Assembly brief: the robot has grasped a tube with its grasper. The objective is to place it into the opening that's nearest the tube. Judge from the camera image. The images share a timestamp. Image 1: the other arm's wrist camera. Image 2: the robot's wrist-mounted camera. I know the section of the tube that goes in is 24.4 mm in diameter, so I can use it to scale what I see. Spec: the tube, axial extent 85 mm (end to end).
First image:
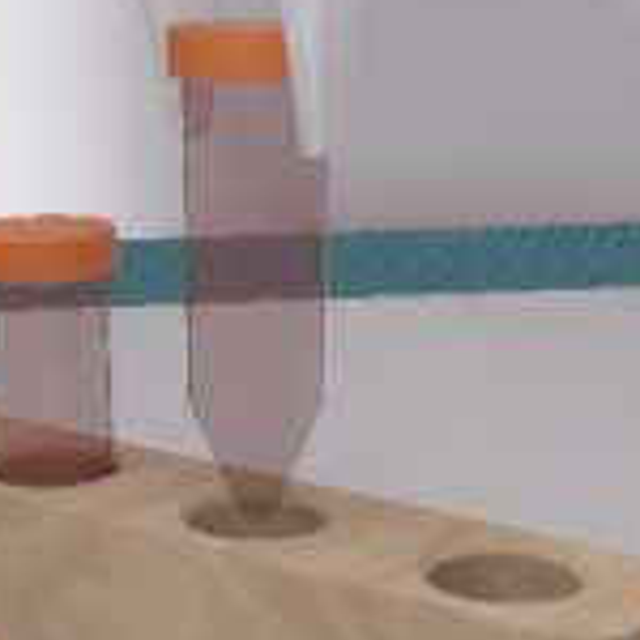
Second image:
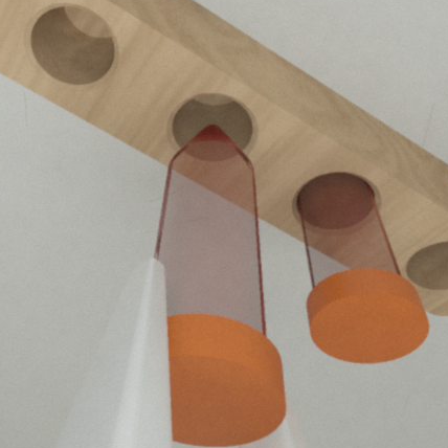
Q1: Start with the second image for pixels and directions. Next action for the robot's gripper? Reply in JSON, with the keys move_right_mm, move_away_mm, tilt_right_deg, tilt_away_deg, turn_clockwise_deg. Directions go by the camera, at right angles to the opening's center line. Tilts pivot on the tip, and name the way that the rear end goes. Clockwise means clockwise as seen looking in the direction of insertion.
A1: {"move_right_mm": -0.2, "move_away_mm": 0.2, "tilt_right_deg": 0, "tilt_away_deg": 0, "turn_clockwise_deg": 0}
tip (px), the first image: (256, 512)
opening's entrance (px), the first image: (257, 513)
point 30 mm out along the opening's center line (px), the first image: (257, 353)
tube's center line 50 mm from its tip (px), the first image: (255, 240)
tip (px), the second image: (212, 132)
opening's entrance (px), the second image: (211, 132)
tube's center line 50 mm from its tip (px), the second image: (207, 252)
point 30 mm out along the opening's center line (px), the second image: (208, 195)
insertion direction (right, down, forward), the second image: [0.11, -0.54, 0.83]
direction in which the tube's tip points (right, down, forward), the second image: [0.11, -0.54, 0.84]
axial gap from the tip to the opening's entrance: 0 mm
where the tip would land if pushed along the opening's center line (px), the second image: (212, 132)
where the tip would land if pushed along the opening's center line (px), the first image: (256, 513)
